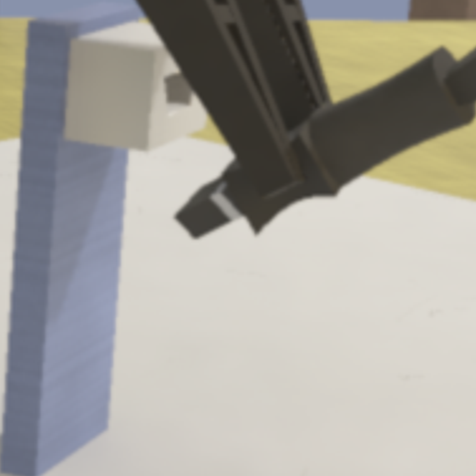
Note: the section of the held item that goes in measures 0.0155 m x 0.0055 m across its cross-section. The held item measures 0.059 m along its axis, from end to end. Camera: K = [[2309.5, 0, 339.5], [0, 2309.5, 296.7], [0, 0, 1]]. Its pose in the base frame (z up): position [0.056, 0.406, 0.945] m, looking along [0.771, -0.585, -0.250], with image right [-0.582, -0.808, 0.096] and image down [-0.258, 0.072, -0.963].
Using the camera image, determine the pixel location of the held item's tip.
(194, 216)
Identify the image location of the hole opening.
(181, 90)
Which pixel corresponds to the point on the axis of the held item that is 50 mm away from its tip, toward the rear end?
(465, 79)
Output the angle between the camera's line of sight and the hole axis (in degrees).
70.5°
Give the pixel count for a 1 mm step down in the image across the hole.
6.0
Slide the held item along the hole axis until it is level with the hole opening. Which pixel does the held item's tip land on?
(123, 205)
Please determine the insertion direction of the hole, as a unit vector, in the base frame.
[0.79, 0.61, 0.00]
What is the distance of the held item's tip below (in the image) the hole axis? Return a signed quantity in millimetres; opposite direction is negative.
19.9
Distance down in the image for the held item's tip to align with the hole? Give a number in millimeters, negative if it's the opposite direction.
-19.9
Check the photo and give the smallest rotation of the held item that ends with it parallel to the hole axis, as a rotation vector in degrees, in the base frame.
[21, -27, 0]
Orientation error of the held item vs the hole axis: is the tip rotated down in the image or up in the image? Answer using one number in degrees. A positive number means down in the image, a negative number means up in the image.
32.9
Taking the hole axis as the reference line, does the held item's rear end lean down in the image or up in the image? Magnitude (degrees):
Up, 32.9°
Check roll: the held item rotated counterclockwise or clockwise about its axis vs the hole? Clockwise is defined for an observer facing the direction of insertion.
Counterclockwise
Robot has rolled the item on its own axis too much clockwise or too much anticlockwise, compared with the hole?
anticlockwise
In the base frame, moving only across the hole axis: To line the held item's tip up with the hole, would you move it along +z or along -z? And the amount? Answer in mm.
+z, 15.5 mm
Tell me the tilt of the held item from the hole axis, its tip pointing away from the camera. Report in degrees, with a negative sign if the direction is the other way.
8.3
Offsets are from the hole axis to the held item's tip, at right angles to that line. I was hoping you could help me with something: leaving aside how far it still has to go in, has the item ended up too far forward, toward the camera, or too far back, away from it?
forward
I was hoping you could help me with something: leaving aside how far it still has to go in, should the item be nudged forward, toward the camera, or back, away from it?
back
